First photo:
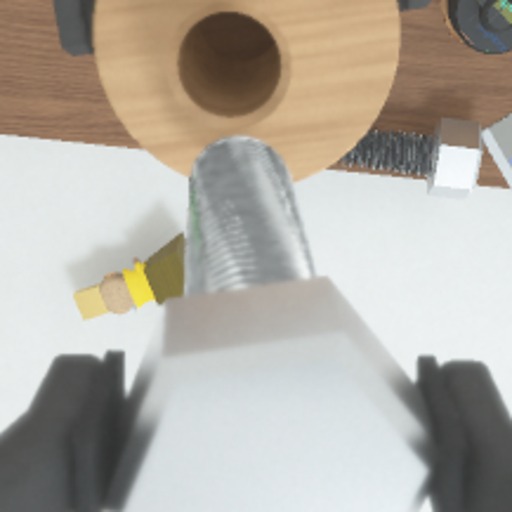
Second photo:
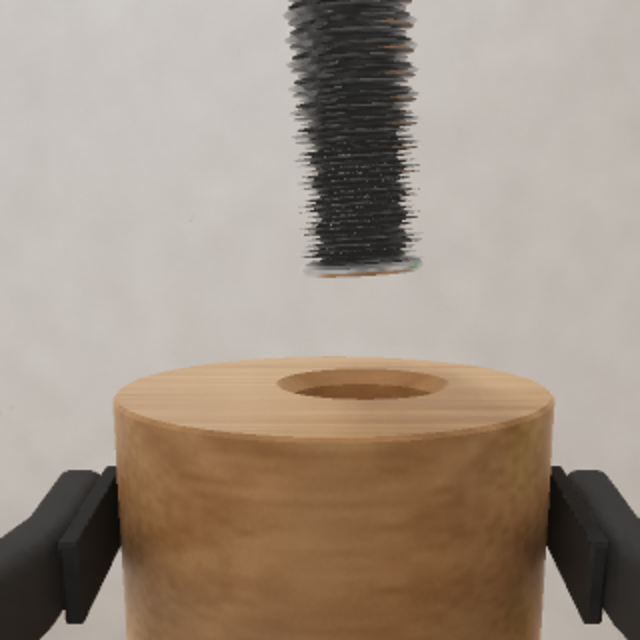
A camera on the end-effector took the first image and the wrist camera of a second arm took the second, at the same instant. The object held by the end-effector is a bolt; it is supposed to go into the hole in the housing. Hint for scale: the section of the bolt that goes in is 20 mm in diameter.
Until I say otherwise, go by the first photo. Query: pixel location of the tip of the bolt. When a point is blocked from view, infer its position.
(239, 185)
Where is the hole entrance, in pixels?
(229, 67)
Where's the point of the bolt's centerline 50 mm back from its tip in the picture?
(249, 268)
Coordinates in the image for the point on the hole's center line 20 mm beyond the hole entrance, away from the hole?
(224, 85)
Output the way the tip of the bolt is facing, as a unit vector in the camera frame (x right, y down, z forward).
[-0.06, -0.41, 0.91]
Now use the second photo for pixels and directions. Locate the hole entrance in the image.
(362, 382)
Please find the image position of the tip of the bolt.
(362, 272)
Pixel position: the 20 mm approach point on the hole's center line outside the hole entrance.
(363, 237)
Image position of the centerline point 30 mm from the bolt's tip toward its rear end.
(352, 67)
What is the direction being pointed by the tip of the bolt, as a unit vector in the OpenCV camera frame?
[0.06, 0.96, 0.26]
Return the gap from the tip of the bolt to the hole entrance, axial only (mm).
13.9 mm
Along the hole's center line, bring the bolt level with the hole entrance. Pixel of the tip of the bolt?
(362, 360)
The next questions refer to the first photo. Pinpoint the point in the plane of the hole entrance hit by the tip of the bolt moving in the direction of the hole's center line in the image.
(241, 167)
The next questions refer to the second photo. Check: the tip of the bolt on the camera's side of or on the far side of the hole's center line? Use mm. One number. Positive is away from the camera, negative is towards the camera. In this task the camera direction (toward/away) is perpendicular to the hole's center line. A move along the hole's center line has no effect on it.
20.0
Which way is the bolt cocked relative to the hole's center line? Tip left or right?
Right
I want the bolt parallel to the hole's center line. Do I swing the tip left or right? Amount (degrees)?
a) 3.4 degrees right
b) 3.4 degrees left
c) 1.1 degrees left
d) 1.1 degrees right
b
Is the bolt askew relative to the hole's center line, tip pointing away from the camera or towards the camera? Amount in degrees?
Towards, 0.6 degrees
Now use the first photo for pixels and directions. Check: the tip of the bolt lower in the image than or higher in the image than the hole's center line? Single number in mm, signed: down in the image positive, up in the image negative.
19.9
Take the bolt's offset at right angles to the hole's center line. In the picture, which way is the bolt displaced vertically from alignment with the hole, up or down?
Down
